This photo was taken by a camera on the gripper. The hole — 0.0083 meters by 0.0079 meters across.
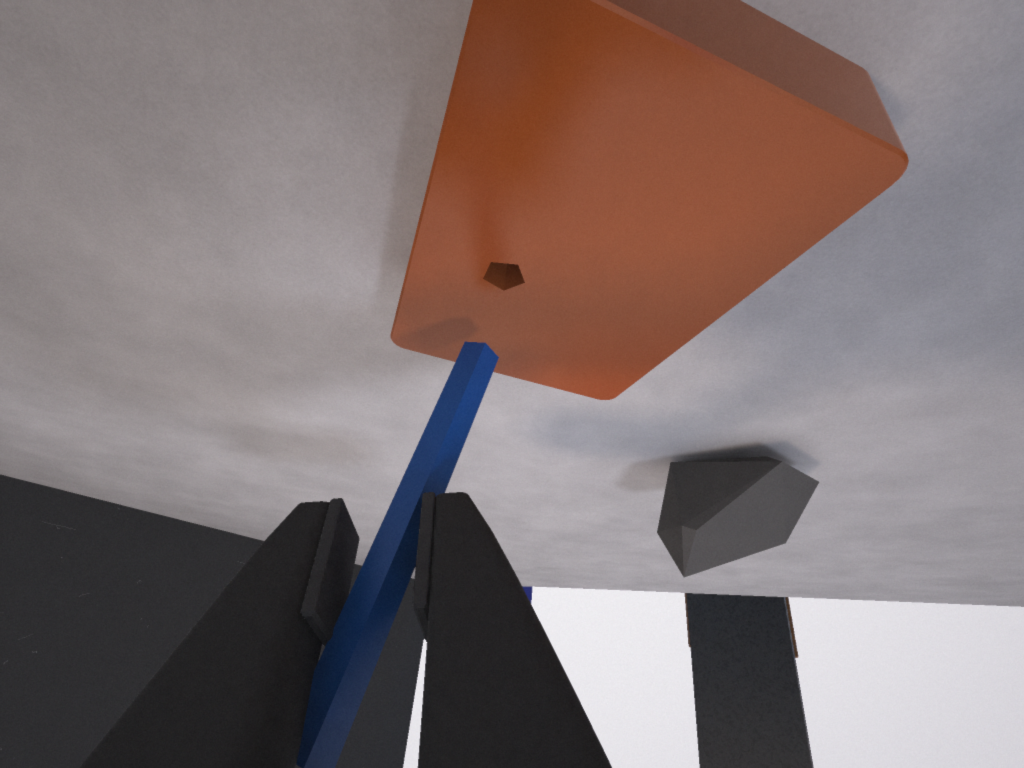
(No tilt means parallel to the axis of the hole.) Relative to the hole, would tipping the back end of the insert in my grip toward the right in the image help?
Yes
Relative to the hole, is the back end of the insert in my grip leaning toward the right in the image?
No
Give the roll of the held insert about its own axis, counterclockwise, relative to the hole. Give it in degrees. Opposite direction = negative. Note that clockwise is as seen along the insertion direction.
20
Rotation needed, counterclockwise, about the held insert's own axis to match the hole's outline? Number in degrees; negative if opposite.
-20
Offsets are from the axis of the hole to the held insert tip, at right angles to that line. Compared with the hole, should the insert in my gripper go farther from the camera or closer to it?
It should go closer to the camera.
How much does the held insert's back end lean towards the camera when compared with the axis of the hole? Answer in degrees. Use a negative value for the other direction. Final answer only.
2
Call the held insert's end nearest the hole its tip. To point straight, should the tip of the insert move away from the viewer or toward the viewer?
toward
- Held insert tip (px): (480, 352)
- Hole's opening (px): (504, 276)
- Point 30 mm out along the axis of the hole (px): (485, 415)
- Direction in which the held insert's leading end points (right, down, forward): [0.30, -0.80, 0.51]
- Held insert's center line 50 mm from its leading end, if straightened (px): (440, 619)
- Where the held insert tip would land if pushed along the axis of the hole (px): (486, 313)
